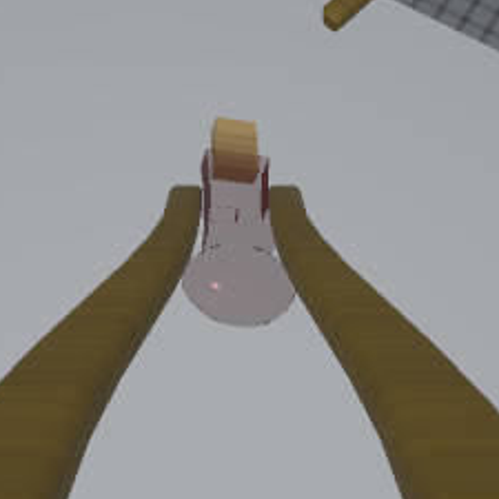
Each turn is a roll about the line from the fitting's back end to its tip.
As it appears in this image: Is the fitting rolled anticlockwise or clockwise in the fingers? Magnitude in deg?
14 deg clockwise
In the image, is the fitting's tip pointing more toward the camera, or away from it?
Away
